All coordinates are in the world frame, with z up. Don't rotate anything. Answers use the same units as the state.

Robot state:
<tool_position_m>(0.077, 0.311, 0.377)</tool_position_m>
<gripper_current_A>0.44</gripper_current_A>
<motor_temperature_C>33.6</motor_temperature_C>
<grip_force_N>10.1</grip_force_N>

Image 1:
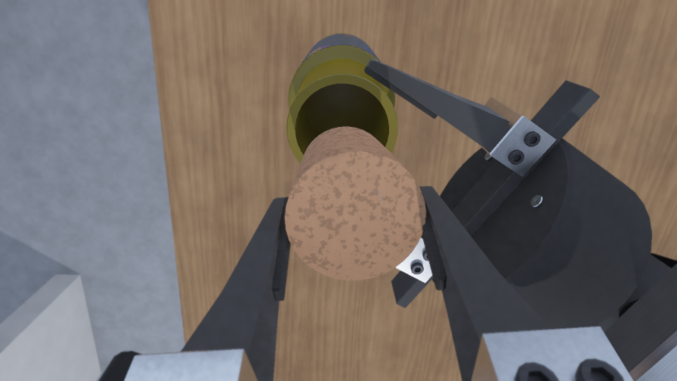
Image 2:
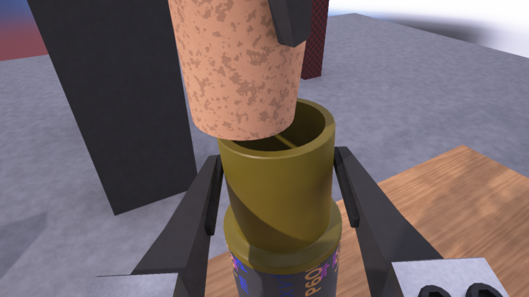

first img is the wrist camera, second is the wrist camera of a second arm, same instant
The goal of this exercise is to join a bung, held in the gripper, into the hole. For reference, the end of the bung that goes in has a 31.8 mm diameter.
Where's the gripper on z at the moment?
0.377 m
